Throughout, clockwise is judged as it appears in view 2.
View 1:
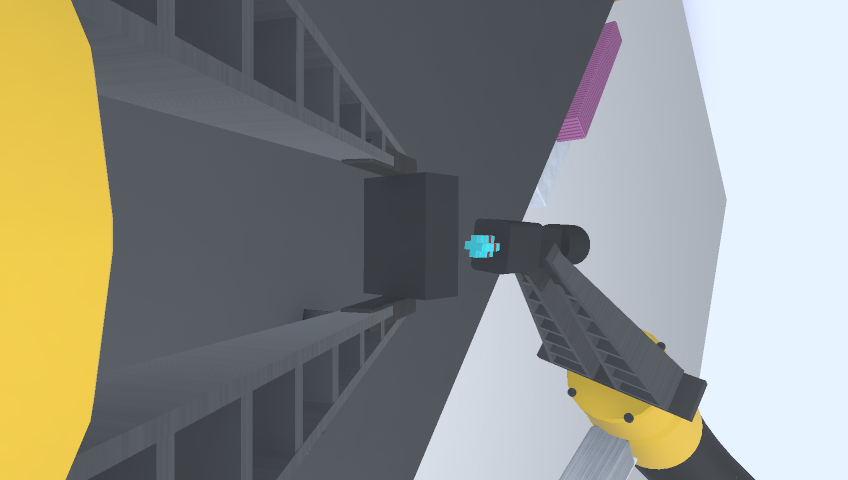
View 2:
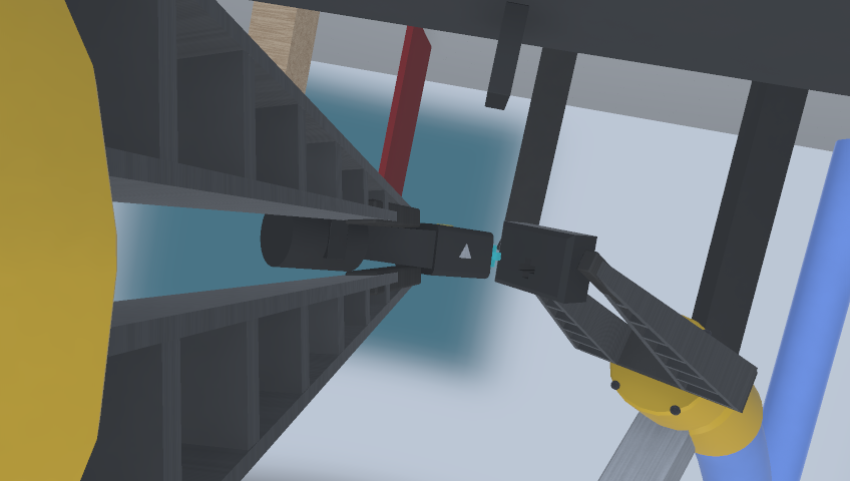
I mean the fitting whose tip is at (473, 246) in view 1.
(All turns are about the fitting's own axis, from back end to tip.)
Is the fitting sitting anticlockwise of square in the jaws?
no
